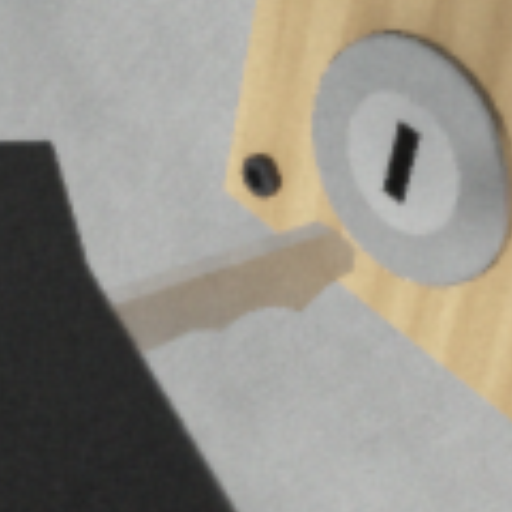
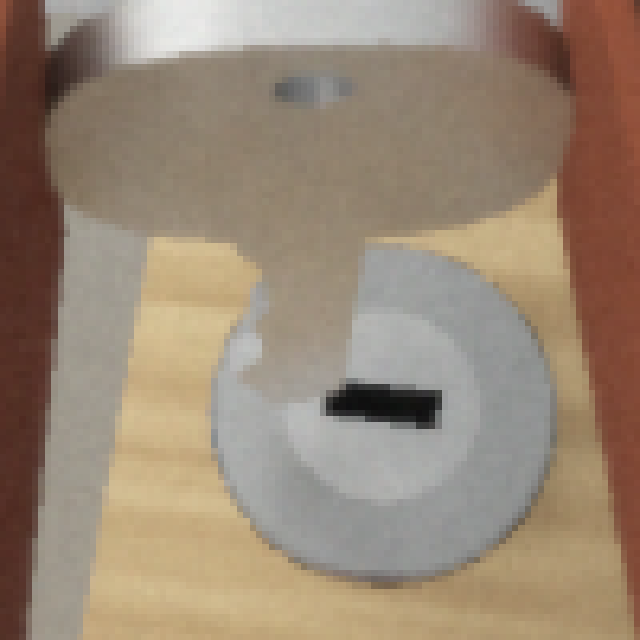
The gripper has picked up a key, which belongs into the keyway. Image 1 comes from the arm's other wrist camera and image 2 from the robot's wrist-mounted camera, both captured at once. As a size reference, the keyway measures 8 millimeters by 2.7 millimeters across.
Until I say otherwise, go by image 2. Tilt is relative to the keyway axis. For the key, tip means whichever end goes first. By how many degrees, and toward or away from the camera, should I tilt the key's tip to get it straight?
4.1 degrees, toward the camera.
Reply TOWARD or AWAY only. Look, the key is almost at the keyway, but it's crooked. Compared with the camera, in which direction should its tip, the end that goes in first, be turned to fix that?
TOWARD
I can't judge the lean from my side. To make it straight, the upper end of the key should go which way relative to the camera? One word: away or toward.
away
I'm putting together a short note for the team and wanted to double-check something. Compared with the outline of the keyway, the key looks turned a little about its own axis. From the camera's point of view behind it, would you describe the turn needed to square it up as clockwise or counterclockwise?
Clockwise
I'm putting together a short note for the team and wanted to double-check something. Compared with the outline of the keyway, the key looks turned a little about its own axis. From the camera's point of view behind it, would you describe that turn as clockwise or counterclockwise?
Counterclockwise
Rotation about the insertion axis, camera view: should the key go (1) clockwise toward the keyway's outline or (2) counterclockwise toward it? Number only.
1
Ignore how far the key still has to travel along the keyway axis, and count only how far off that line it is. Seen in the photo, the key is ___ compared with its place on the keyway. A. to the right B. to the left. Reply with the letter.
B
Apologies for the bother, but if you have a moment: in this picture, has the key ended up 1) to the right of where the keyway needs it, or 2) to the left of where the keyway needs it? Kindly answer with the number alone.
2
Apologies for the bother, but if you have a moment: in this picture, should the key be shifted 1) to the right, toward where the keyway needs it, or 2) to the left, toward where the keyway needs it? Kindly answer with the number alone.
1
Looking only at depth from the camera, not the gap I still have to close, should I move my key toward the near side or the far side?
Toward the far side.
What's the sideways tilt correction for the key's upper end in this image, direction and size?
Left, 4.8°
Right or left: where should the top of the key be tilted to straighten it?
left
